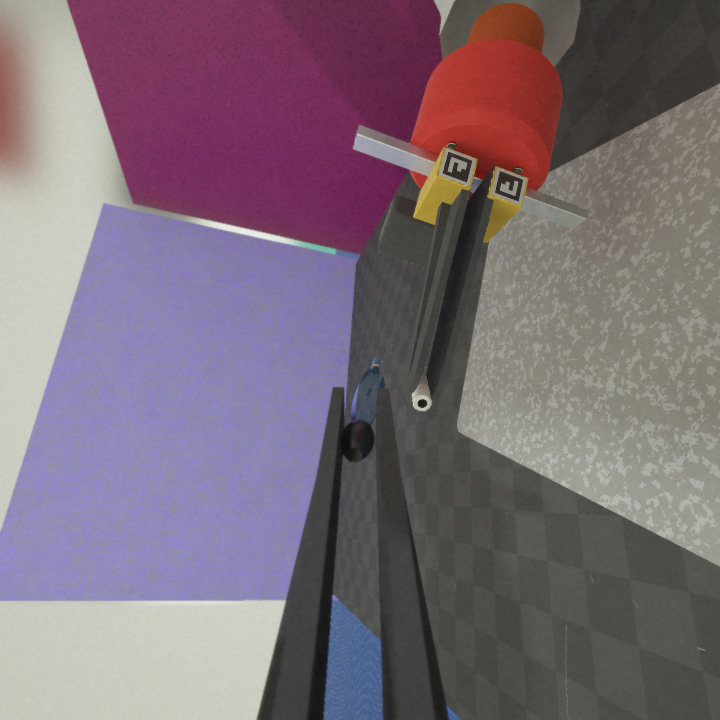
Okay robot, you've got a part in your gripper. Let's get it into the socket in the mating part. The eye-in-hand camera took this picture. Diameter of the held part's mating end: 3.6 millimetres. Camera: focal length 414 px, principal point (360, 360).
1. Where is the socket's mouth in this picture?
(422, 403)
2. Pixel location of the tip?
(377, 360)
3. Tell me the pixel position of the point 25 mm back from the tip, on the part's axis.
(370, 388)
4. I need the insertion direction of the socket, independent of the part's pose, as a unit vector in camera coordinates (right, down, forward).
[0.05, -0.42, 0.90]
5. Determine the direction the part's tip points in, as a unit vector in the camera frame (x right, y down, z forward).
[0.14, -0.38, 0.91]
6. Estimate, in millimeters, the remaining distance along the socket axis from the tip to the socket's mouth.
3 mm
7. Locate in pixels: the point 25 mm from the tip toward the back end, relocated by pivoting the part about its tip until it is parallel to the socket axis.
(376, 391)
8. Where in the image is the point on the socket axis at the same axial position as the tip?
(423, 407)
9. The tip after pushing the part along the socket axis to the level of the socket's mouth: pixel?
(378, 357)
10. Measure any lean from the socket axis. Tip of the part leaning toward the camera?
No
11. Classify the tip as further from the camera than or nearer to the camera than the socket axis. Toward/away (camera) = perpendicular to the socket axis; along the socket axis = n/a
Nearer
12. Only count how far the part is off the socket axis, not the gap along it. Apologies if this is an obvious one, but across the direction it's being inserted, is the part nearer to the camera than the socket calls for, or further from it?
nearer
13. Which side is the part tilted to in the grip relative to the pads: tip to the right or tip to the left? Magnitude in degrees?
7 deg right
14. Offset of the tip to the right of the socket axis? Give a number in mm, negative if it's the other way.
-17
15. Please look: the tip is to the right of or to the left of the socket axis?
Left
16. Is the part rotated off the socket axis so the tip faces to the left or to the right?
Right
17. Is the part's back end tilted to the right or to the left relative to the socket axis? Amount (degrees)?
5 deg left
